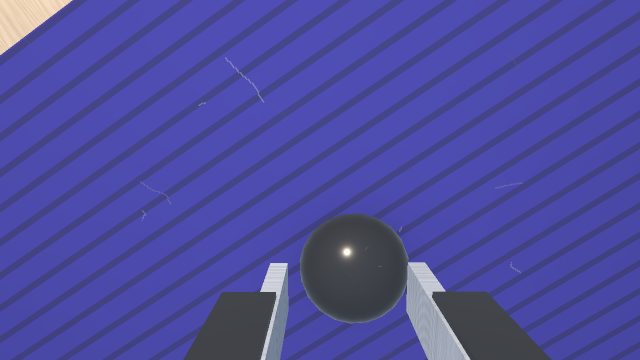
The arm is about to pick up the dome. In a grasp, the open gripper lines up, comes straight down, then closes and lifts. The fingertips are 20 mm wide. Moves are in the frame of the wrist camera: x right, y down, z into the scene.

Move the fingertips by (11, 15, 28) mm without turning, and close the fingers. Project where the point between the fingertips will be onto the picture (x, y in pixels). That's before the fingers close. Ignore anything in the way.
(365, 301)

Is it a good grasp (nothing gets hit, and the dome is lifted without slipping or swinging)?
No
